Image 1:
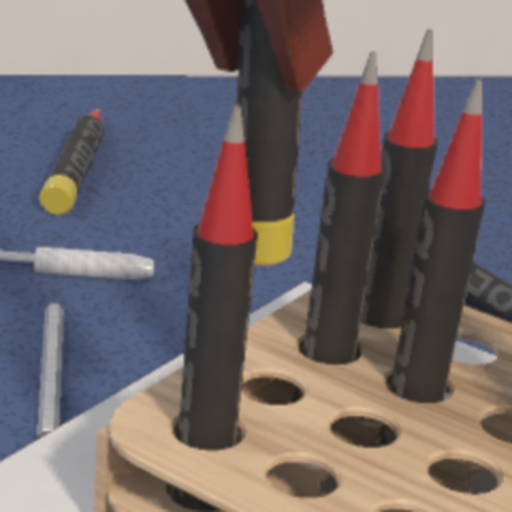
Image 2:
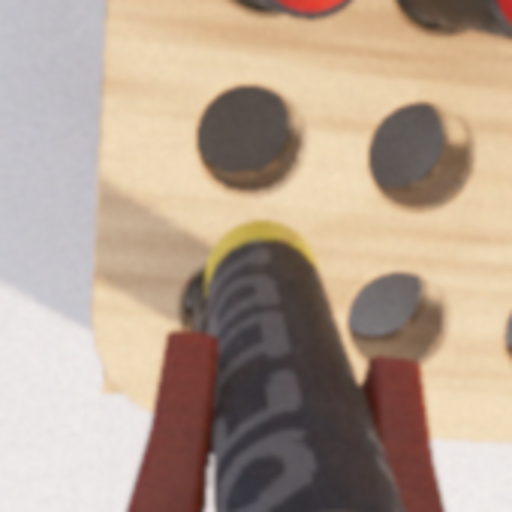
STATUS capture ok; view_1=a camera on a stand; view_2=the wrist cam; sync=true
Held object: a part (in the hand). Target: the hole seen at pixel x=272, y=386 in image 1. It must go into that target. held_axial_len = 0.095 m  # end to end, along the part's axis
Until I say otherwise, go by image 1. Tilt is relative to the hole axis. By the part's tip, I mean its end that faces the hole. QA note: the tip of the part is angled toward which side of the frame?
Right
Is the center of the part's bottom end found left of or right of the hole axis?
left
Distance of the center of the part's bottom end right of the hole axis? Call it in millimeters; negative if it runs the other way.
-5.5
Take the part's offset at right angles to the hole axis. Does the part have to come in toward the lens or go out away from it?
out
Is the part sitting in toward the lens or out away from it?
in
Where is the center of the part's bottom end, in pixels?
[260, 254]
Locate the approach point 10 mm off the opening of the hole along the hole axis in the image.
[277, 346]
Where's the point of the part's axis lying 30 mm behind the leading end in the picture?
[268, 104]
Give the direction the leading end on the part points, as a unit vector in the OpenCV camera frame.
[-0.01, 0.83, 0.56]
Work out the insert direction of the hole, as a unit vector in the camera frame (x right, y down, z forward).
[-0.06, 0.82, 0.56]
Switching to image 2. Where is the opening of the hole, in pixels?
[249, 140]
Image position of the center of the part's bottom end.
[261, 272]
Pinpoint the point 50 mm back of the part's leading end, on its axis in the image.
[295, 455]
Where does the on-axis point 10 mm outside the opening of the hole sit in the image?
[256, 151]
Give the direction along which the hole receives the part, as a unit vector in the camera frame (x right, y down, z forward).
[-0.13, -0.36, 0.92]
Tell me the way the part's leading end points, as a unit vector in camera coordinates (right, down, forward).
[-0.09, -0.39, 0.92]
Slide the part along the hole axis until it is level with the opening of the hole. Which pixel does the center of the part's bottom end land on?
[239, 211]
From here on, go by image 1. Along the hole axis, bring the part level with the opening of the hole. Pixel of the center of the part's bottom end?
[244, 402]
